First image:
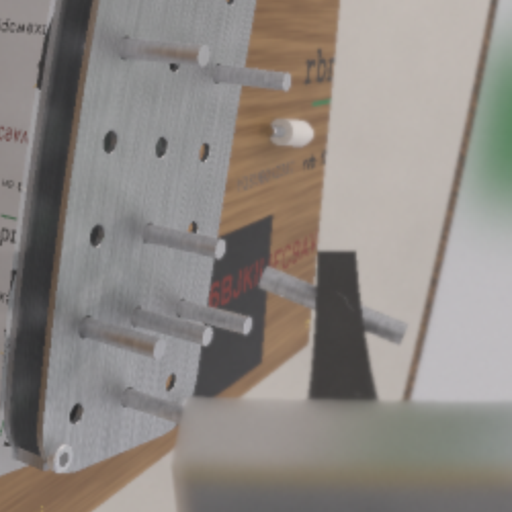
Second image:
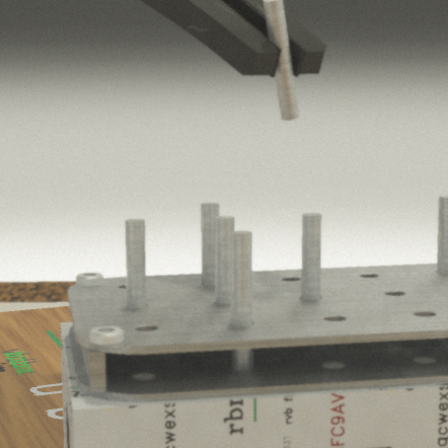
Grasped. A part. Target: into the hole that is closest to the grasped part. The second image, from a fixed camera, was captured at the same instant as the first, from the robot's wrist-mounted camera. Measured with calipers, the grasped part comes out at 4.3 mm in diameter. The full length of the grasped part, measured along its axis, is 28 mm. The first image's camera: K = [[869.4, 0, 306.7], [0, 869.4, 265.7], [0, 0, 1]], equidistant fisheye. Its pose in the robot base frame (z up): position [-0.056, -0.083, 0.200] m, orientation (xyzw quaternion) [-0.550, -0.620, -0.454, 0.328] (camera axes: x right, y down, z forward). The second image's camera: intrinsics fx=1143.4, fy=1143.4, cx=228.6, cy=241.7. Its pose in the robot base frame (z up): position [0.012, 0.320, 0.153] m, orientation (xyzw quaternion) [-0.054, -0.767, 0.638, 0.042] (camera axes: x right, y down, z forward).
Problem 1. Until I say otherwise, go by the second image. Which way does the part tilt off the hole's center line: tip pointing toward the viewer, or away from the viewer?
away
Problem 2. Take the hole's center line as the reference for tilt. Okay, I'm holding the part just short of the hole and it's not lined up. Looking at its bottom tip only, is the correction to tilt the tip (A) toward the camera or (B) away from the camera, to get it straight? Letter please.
A
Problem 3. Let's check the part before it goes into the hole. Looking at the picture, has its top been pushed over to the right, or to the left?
Left
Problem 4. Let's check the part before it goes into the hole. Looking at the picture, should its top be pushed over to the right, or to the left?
Right
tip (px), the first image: (263, 276)
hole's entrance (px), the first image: (97, 235)
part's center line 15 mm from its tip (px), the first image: (338, 307)
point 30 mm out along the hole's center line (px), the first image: (224, 265)
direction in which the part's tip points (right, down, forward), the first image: [-0.92, -0.38, 0.12]
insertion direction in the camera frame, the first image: [-0.91, -0.20, 0.37]
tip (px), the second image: (290, 117)
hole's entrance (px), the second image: (290, 279)
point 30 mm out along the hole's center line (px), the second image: (291, 152)
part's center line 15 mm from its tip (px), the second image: (280, 54)
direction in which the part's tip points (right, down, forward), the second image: [0.16, 0.89, 0.43]
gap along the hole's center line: 38.1 mm
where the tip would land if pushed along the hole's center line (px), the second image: (289, 279)
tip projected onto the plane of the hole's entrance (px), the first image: (98, 237)
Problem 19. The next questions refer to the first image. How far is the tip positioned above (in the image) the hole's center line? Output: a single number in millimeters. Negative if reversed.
-0.4
